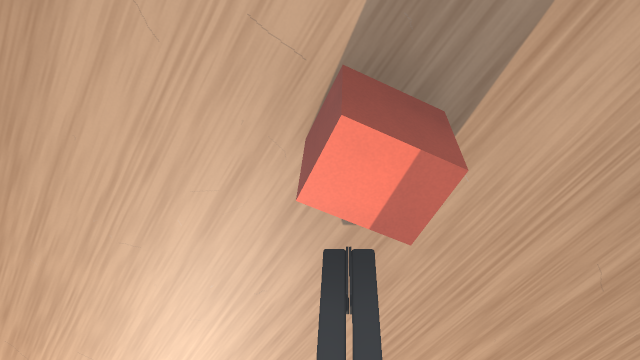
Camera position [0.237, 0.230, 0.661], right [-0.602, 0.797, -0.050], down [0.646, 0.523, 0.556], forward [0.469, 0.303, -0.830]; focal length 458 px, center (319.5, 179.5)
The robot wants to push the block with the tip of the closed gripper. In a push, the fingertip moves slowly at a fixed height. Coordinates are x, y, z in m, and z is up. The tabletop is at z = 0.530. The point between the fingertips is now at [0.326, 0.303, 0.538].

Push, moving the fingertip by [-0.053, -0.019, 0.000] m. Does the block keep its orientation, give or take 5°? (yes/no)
no
